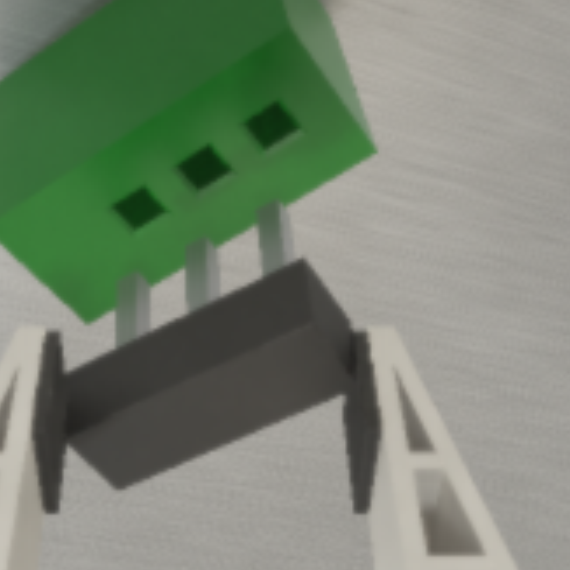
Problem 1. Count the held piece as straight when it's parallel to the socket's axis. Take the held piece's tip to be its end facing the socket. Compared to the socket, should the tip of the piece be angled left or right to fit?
Left.

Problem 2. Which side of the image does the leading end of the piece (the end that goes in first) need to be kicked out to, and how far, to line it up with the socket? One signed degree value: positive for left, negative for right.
4°

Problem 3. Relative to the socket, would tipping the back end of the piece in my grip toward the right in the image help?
Yes

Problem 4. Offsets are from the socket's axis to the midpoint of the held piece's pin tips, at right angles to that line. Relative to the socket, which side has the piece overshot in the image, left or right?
Left

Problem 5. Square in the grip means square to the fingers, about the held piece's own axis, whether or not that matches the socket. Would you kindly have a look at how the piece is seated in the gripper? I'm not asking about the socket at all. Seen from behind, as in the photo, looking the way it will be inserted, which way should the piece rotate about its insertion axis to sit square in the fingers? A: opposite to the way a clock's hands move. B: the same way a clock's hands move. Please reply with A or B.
B

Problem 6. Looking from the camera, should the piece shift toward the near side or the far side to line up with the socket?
Near side

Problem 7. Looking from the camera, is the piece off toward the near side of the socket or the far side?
Far side

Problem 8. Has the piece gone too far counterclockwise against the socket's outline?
No

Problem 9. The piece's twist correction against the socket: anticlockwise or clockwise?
The twist correction is anticlockwise.
